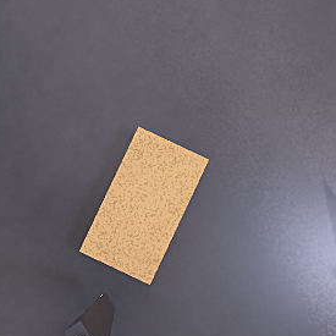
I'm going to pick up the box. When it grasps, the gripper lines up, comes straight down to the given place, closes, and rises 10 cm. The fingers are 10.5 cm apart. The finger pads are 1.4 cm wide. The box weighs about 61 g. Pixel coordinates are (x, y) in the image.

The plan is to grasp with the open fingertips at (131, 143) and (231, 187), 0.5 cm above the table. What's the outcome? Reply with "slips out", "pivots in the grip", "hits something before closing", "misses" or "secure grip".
secure grip
